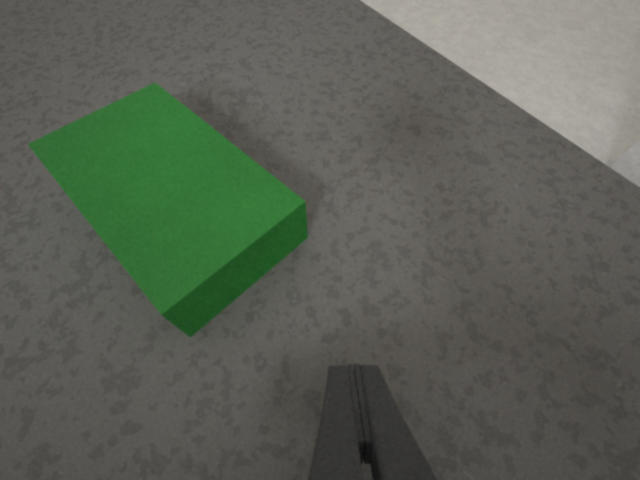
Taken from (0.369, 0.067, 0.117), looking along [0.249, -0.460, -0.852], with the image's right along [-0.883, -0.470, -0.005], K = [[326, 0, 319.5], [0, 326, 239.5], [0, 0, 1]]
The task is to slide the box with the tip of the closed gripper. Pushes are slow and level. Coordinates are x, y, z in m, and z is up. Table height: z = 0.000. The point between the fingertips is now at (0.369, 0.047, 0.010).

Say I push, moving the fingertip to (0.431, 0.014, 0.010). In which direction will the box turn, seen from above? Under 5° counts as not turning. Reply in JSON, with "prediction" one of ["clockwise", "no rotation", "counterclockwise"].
{"prediction": "counterclockwise"}

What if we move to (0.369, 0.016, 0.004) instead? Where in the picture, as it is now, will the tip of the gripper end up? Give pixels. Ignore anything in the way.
(387, 297)

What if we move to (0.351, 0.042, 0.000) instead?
(408, 392)

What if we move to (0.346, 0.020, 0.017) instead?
(457, 324)
